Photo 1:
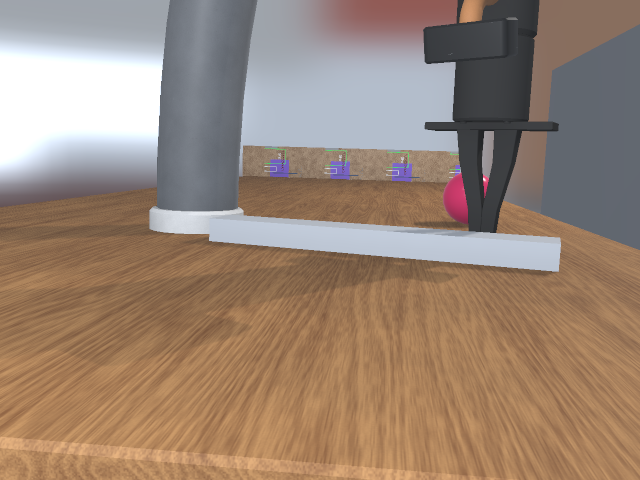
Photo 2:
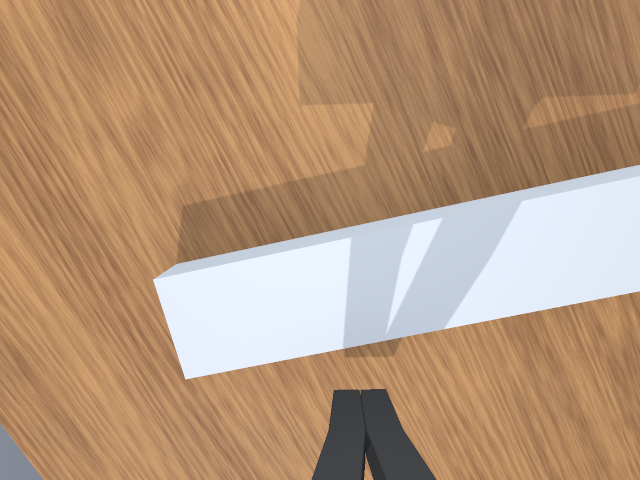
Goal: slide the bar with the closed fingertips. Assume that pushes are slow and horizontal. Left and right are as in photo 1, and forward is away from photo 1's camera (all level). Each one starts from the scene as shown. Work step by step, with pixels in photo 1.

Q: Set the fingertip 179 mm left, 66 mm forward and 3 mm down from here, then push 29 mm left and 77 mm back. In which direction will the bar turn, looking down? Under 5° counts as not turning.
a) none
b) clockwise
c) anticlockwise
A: Center of mass: [373, 239]
Path: [266, 222] to [221, 232]
Looking along the push, its line passes 113 mm right of the center of mass.
Pushing on the right turns it counterclockwise.
Answer: c

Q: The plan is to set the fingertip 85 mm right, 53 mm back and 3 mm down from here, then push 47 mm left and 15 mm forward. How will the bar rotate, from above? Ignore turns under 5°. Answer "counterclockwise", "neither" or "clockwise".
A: Center of mass: [373, 239]
Path: [619, 251] to [547, 246]
Looking along the push, its line passes 14 mm right of the center of mass.
The fingertip meets that side 42° from head-on, so it slides along it, and the force ends up near the center of mass.
Answer: neither

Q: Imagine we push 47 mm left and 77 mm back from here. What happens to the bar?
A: Center of mass: [373, 239]
Path: [482, 234] to [443, 247]
Looking along the push, its line passes 69 mm left of the center of mass.
Pushing on the left turns it clockwise.
Answer: It slides, and turns clockwise by about 25° (seen from above).

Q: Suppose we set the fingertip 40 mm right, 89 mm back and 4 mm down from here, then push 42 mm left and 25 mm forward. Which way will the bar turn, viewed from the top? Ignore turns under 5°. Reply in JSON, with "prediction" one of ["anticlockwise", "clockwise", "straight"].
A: Center of mass: [373, 239]
Path: [577, 260] to [502, 252]
The line of the push goes through the center of mass.
That leaves almost no lever to turn it.
Answer: {"prediction": "straight"}
